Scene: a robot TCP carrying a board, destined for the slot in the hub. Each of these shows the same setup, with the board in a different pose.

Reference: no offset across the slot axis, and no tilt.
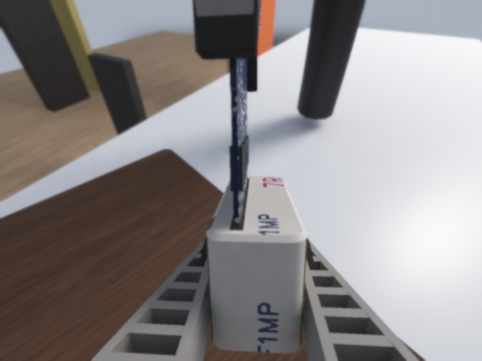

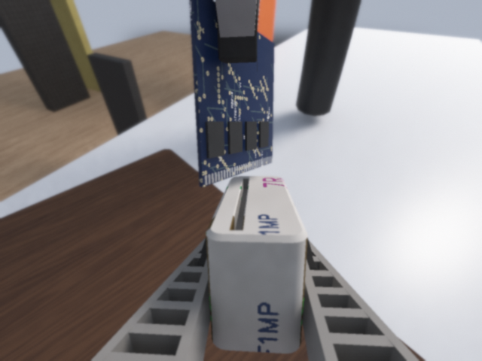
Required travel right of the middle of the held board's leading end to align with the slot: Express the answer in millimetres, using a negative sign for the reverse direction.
-0.7
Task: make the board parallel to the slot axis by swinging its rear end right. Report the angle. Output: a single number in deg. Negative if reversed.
0
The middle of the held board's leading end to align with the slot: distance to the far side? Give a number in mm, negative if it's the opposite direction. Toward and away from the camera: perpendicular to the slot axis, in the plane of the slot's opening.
-15.8
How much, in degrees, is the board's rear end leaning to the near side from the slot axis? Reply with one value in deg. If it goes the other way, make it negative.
-1
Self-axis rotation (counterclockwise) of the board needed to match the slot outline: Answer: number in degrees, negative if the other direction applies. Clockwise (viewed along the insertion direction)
26
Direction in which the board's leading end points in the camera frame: [0.02, 0.97, 0.24]

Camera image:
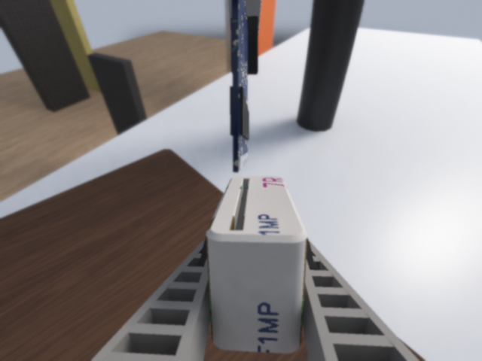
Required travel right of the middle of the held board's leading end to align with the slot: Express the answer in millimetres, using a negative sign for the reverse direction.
-0.1
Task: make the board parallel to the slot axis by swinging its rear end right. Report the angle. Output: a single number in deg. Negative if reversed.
-1
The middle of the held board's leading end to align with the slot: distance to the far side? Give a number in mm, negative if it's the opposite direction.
0.0
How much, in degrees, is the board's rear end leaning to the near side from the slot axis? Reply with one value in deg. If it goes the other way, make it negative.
-6
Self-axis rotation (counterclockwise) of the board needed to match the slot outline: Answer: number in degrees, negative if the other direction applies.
0
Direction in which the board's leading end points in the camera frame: [0.00, 0.99, 0.16]

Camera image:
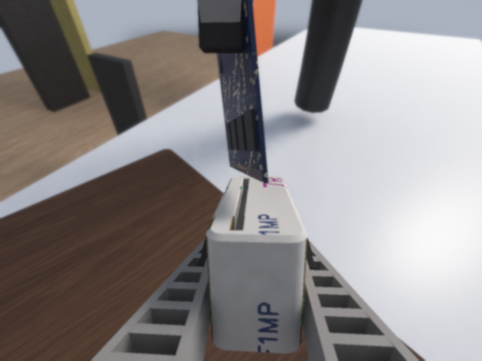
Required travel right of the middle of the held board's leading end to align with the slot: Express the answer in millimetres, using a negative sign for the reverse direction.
-0.5
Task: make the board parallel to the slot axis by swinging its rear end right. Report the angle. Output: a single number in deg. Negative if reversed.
5
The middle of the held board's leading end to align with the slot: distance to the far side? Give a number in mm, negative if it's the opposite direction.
-8.1
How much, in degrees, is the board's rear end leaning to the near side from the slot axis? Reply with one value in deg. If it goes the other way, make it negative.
-4
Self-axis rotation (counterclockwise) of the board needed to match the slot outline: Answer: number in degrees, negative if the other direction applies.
-16
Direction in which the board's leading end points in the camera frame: [0.11, 0.98, 0.18]

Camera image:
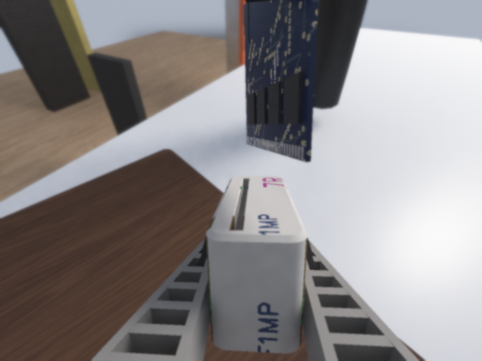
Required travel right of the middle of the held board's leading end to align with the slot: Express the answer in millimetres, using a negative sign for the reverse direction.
-10.3
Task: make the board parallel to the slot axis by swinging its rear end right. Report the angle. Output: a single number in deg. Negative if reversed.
1
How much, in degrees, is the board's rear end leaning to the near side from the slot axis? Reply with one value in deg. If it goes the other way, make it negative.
0
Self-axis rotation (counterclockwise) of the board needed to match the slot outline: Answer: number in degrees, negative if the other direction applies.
-17
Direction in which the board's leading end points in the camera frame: [0.03, 0.97, 0.25]

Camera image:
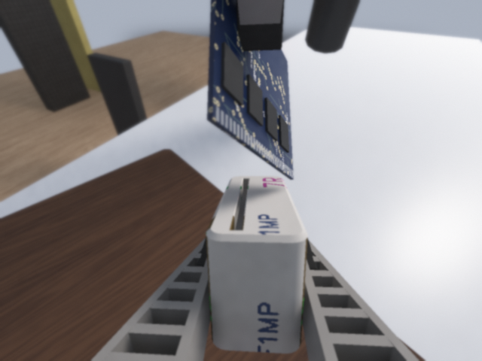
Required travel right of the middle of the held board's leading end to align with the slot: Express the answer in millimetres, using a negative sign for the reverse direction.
-7.9
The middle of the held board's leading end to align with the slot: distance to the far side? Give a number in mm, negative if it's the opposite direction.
13.4
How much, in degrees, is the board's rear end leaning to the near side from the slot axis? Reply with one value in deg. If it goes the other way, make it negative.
-28
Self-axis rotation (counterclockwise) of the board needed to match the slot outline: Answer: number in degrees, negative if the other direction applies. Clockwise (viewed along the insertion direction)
24
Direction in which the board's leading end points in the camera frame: [0.00, 0.97, -0.22]
